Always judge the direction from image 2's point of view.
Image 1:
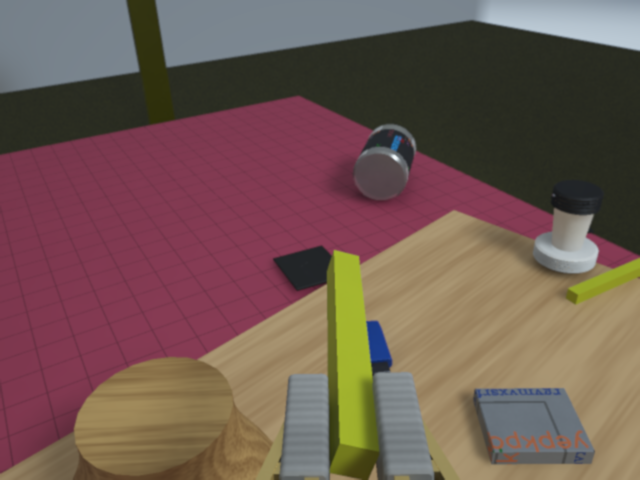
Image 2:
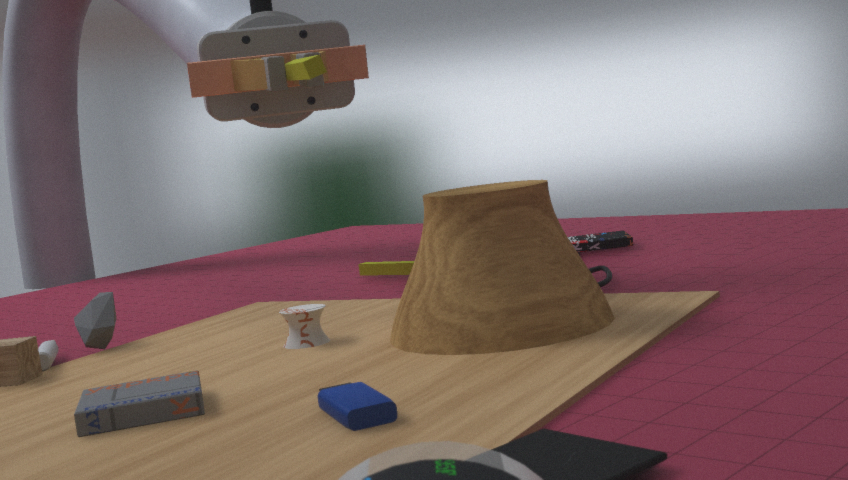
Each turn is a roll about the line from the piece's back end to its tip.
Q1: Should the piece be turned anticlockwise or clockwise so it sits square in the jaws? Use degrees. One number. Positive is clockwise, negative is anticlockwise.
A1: 17

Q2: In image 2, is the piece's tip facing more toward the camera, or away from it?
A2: toward
